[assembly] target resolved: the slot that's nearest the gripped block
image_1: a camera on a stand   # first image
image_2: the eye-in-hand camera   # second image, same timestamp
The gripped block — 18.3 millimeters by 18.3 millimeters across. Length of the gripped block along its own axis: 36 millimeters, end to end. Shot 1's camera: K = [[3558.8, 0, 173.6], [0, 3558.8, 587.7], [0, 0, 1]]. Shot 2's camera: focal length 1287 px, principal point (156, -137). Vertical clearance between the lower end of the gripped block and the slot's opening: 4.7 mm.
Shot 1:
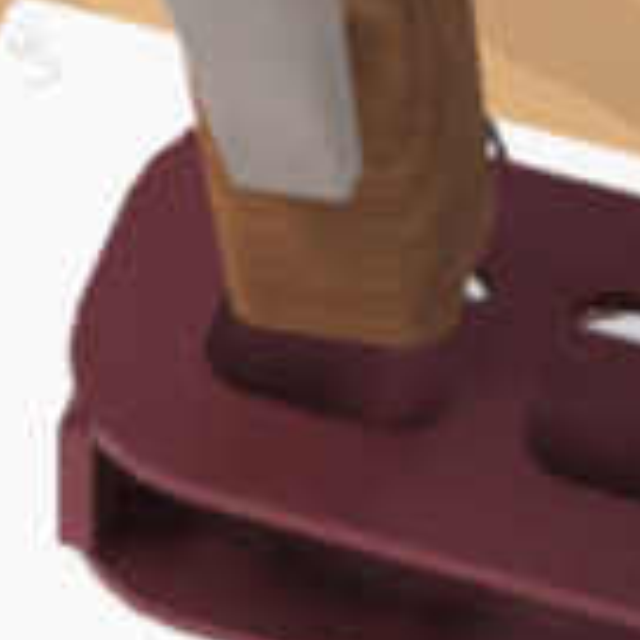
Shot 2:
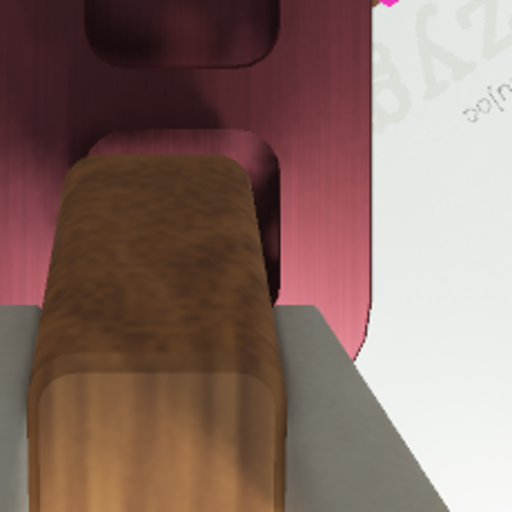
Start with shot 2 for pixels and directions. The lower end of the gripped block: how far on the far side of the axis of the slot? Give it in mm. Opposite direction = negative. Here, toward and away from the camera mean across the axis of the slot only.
0

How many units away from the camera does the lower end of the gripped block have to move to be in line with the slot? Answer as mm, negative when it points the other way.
0

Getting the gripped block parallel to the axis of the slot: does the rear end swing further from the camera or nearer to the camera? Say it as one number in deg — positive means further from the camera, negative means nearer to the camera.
-11

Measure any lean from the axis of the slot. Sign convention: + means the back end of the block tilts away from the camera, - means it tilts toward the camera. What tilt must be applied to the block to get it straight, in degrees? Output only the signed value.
-11

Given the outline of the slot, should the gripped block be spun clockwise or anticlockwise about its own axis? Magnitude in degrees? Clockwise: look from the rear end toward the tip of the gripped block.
0°
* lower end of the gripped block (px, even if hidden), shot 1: (365, 258)
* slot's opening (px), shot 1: (348, 318)
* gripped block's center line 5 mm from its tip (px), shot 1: (358, 214)
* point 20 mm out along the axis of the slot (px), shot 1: (367, 151)
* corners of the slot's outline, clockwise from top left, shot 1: (265, 194), (502, 258), (435, 447), (189, 379)
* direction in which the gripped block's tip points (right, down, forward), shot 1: [0.15, 0.60, 0.78]
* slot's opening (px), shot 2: (181, 228)
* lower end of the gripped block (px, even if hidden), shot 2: (156, 238)
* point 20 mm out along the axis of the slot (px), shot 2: (186, 292)
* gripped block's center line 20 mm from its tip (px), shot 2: (156, 351)
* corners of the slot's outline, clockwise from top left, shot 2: (83, 129), (280, 129), (280, 327), (82, 327)
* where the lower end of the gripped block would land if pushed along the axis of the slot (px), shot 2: (156, 225)
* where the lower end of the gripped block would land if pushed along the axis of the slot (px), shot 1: (360, 295)
